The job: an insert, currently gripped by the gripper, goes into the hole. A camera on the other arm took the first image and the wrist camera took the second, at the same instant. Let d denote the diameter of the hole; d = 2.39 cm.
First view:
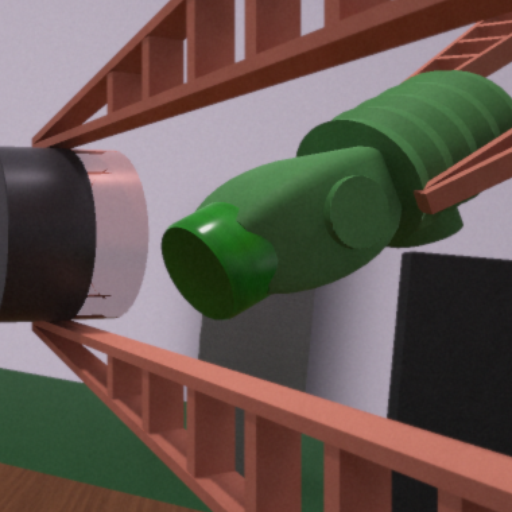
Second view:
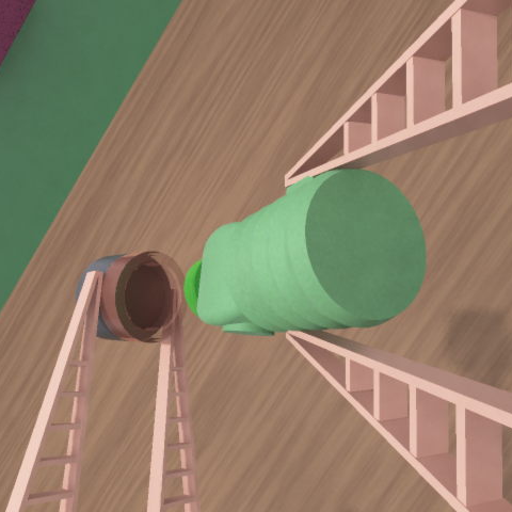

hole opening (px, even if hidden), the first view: x=107, y=234
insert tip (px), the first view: x=194, y=273
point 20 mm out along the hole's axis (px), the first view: x=199, y=234
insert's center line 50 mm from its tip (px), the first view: x=368, y=176
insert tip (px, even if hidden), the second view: x=215, y=289
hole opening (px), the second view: x=154, y=296
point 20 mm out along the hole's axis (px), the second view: x=194, y=295
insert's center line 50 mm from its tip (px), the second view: x=291, y=266
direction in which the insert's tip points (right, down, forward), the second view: [-0.45, 0.19, 0.87]
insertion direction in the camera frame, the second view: [-0.79, 0.08, 0.61]
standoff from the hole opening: 21 mm
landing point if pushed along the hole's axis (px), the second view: x=173, y=290
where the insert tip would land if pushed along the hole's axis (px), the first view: x=100, y=275

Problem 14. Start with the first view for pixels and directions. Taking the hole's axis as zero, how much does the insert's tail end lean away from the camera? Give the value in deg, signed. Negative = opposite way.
0

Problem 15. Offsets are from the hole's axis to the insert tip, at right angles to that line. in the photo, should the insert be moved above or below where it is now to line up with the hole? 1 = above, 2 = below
1

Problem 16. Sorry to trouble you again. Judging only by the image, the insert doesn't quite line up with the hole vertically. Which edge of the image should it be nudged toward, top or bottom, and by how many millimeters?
Top, 8 mm

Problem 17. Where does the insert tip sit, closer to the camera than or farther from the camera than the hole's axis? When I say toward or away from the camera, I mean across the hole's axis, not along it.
farther

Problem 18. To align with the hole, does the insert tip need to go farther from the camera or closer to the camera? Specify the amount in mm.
closer, 4 mm

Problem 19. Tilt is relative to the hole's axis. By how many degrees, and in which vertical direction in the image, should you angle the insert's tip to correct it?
25° up

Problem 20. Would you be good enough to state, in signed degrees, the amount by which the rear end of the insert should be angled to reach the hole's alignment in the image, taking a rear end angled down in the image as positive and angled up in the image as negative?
+25°

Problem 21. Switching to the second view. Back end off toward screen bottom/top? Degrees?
Toward screen top, 6°

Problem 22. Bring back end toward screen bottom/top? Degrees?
Toward screen bottom, 6°

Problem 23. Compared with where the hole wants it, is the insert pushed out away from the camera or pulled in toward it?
Pushed out

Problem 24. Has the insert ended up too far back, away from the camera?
Yes
